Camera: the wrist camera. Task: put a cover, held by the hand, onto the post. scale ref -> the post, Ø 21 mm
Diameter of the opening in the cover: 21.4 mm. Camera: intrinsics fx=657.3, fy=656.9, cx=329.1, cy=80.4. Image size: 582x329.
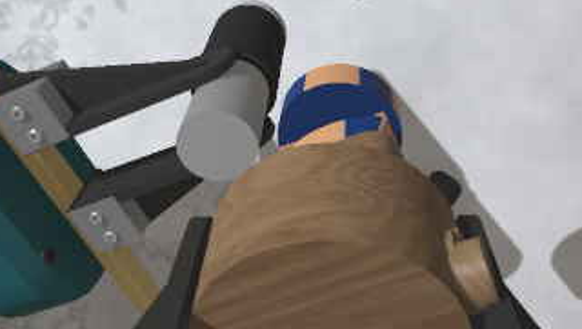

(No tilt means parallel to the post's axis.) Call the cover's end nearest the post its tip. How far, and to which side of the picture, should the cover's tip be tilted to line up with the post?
2° to the left
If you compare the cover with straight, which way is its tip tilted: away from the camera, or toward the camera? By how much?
Toward the camera, 2 degrees
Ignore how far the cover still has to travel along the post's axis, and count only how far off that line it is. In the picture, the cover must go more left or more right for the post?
More left
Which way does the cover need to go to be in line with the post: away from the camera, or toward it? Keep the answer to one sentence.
It needs to go away from the camera.
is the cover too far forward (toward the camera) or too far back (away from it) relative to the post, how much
too far forward, 15.4 mm
